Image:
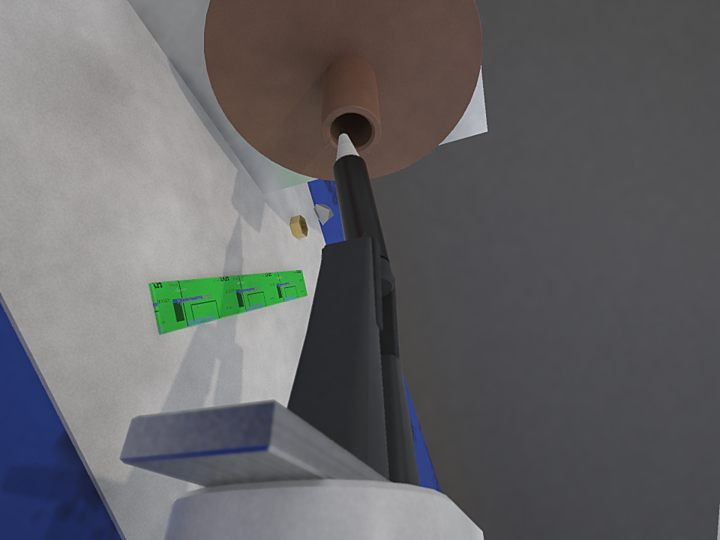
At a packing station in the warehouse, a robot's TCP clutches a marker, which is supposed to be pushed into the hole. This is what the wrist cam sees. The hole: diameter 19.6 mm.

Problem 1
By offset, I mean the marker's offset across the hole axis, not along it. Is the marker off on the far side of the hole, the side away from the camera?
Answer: No
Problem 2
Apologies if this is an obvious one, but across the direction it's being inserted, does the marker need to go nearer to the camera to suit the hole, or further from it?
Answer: further
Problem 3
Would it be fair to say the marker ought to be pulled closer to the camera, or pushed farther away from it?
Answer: pushed
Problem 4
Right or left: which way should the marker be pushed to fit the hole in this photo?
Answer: It should be pushed to the right.
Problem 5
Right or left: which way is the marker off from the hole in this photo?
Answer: It's off to the left.
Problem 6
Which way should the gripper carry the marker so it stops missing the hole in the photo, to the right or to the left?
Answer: It should carry it to the right.
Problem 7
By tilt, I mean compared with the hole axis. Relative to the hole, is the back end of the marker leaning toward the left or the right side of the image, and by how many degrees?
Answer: Toward the right side, 6 degrees
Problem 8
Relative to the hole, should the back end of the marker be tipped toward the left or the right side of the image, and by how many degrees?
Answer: Toward the left side, 6 degrees
